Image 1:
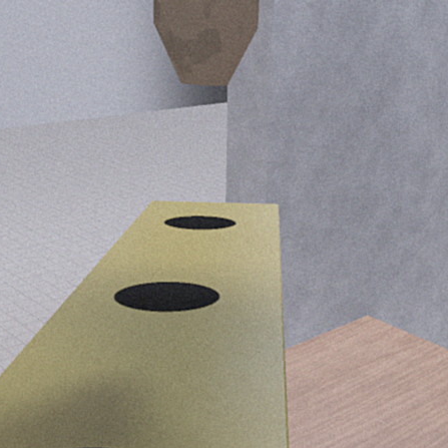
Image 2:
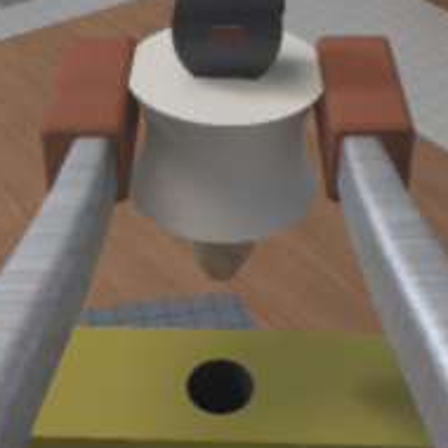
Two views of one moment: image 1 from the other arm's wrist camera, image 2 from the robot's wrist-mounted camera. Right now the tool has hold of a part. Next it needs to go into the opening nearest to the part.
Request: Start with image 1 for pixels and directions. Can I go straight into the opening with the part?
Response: Not yet. Move the part 3 mm left. Then push it straight in.
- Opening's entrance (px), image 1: [167, 295]
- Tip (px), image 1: [204, 84]
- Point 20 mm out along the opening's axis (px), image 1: [165, 80]
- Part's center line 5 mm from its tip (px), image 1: [205, 24]
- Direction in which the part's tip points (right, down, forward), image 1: [-0.05, 0.95, 0.30]
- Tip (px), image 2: [220, 271]
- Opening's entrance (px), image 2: [220, 386]
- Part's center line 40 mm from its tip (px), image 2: [227, 19]
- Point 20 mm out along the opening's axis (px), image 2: [220, 287]
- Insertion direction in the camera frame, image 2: [0.00, 0.86, 0.51]
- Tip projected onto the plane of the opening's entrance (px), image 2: [220, 367]
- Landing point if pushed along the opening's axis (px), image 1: [203, 296]
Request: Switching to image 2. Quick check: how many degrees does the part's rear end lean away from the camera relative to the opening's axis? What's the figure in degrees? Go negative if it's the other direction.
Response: 1
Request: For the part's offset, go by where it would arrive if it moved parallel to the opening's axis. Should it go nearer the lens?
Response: Yes
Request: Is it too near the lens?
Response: No
